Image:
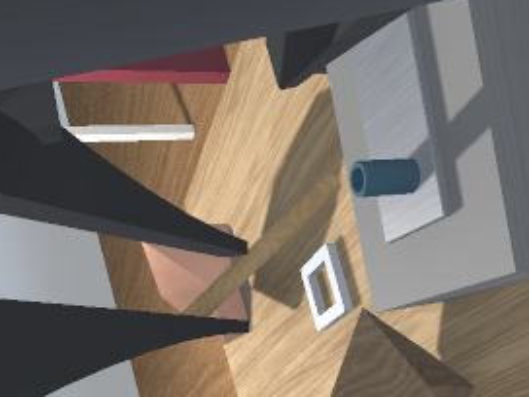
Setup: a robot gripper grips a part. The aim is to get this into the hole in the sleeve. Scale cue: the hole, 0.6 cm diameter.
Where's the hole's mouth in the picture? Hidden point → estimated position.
(357, 179)
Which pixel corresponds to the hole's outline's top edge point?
(356, 167)
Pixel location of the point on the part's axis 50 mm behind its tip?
(196, 313)
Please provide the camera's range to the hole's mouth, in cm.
17.4 cm
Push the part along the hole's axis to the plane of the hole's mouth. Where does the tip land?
(355, 180)
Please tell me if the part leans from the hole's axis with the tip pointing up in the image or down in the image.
Up
